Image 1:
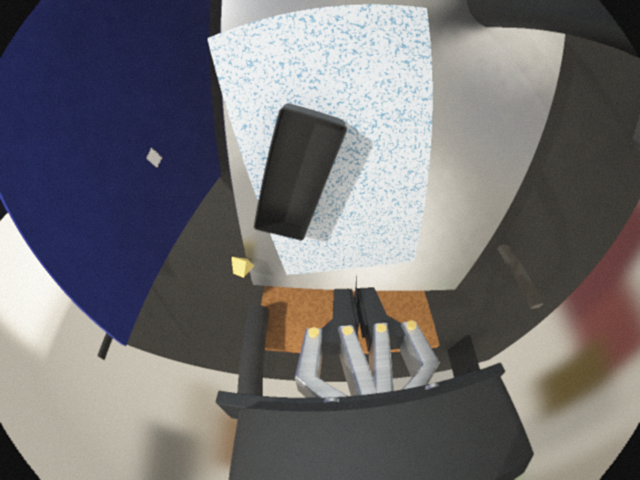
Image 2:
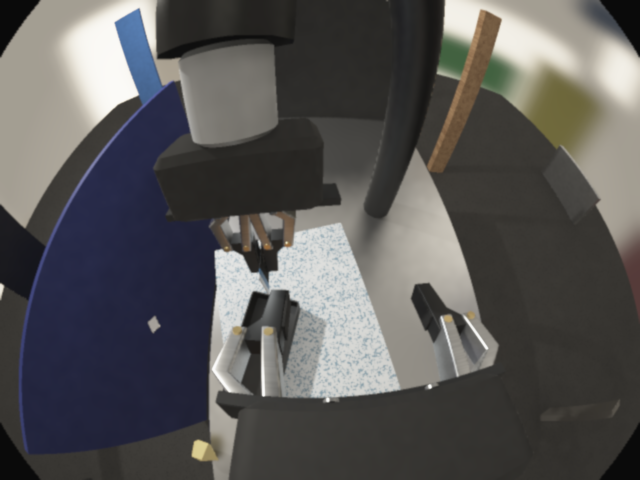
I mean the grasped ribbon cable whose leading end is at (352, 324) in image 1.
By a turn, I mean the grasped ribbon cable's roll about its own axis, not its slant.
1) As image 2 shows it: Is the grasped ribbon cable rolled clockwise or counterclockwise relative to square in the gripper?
Counterclockwise

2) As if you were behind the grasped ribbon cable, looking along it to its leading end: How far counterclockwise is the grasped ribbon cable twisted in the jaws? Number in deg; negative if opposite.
-9

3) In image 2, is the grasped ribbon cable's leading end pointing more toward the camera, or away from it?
Toward
